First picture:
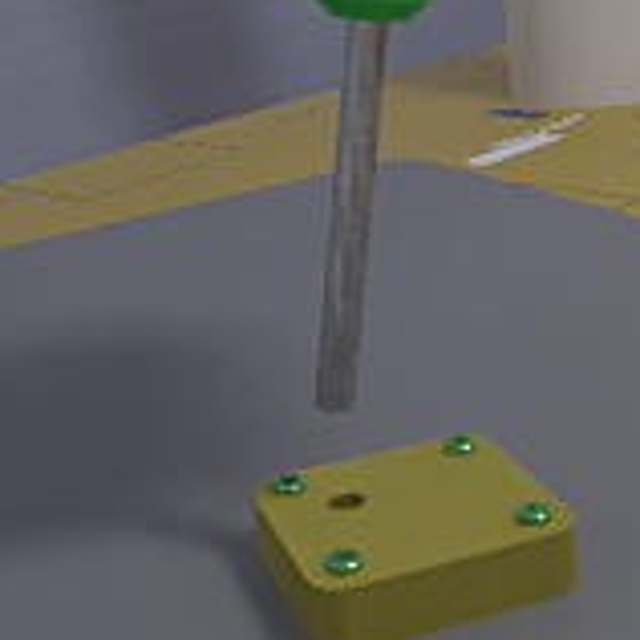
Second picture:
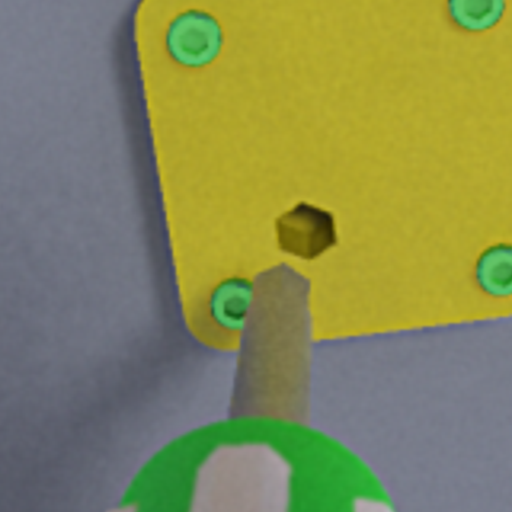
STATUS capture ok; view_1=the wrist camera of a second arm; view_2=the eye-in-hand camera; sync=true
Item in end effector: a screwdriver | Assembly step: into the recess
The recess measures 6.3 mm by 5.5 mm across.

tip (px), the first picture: (334, 408)
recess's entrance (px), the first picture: (345, 500)
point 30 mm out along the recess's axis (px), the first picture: (324, 306)
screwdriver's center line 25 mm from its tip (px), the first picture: (349, 239)
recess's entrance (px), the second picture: (305, 232)
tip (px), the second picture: (280, 292)
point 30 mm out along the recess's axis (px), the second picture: (311, 380)
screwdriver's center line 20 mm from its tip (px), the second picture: (274, 357)
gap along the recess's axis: 13.7 mm
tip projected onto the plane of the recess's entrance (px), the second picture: (280, 231)
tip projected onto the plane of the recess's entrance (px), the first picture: (343, 493)

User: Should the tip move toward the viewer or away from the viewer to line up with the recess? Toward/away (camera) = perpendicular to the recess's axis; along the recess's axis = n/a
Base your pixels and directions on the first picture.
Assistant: toward

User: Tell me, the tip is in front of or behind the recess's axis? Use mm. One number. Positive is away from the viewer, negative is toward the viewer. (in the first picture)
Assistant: +2.5

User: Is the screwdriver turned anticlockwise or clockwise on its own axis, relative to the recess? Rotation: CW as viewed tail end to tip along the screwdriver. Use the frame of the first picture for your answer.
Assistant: clockwise

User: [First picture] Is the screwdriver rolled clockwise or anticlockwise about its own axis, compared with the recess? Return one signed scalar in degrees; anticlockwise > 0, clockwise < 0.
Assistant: -12.7

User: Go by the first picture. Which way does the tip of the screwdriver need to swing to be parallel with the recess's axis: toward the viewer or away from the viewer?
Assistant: away

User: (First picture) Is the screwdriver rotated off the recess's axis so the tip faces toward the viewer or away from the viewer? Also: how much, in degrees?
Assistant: toward, 3.0 deg

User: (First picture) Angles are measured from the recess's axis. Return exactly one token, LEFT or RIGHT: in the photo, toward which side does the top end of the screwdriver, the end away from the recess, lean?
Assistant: RIGHT

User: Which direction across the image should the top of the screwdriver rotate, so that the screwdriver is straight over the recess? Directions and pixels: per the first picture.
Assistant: Left

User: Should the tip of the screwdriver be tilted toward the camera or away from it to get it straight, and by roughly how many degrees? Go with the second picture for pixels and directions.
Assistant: Toward the camera, 10.9°

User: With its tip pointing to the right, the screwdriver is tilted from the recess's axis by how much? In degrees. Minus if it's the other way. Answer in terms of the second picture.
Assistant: +1.2
